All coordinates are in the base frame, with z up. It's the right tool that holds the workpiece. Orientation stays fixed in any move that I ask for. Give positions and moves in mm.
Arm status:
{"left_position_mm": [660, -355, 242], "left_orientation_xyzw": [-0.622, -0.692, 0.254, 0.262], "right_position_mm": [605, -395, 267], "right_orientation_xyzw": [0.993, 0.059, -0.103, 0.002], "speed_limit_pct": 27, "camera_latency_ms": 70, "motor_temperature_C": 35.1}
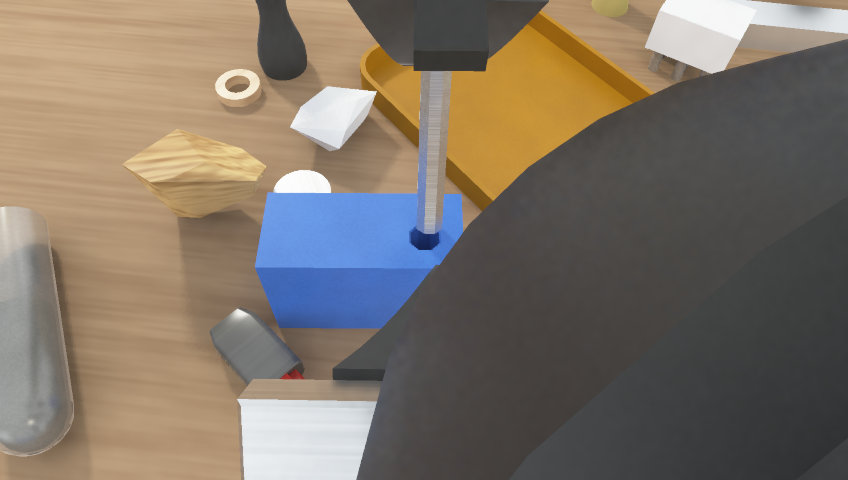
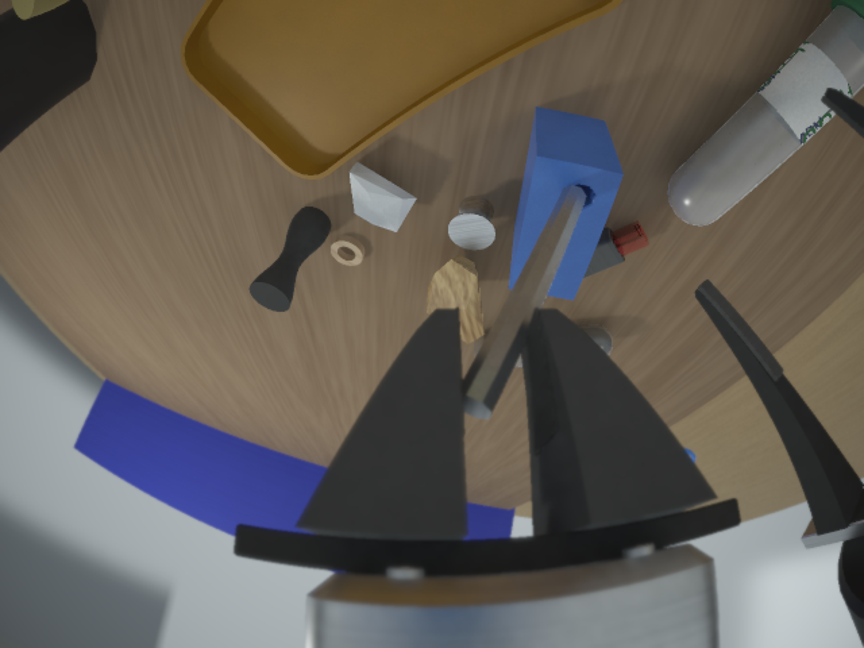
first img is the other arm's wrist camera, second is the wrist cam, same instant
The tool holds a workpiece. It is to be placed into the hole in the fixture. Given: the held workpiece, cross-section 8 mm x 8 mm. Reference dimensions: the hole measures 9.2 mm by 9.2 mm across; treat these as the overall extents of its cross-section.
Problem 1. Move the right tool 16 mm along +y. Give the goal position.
[605, -379, 267]

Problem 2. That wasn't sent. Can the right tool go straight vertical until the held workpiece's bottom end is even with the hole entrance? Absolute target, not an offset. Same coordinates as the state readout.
[605, -395, 265]
